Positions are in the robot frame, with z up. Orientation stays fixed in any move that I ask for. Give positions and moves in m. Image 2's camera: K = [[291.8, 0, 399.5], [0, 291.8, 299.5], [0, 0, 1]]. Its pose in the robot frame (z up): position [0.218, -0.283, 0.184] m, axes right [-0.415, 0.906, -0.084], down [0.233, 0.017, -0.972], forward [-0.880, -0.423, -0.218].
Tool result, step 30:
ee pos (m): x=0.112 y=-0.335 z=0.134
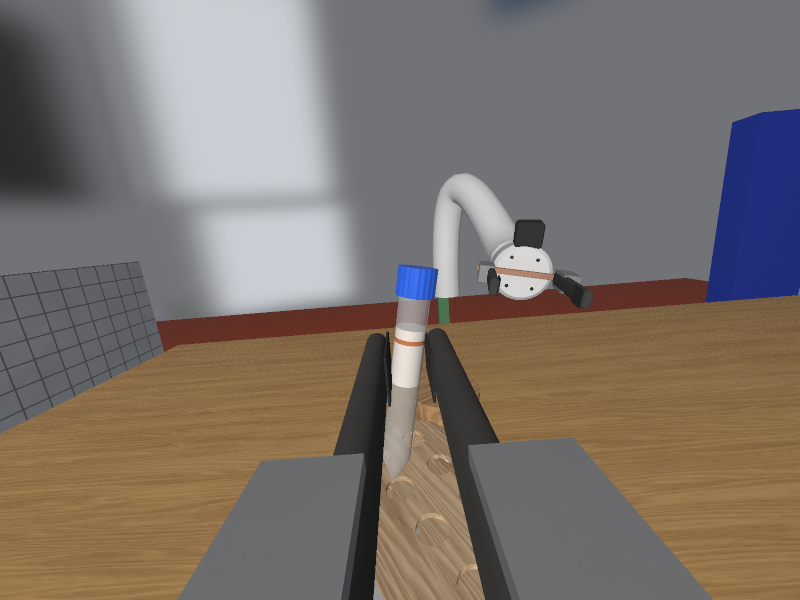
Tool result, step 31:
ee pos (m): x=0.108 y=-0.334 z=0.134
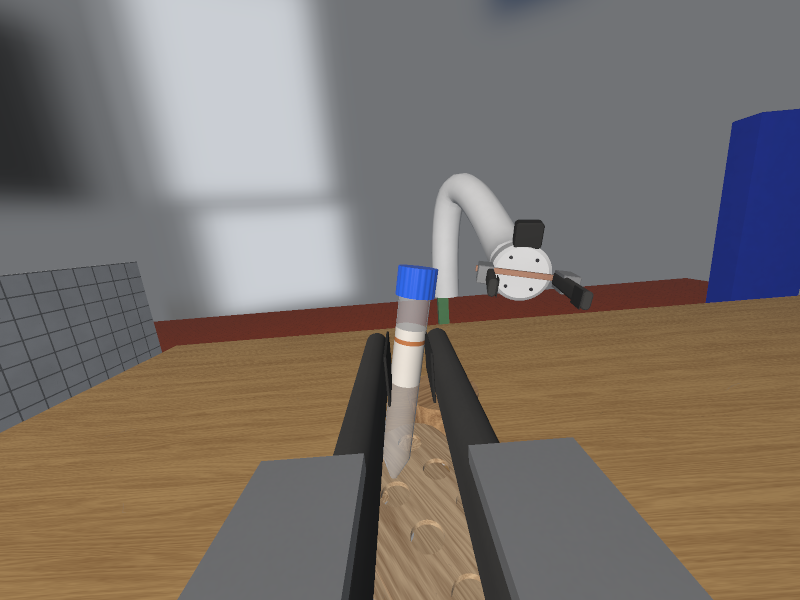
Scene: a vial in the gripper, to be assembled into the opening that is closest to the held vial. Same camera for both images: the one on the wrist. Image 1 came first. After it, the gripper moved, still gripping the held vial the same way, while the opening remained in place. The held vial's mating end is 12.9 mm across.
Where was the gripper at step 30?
x=0.112 y=-0.335 z=0.134
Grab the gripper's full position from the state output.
x=0.108 y=-0.334 z=0.134
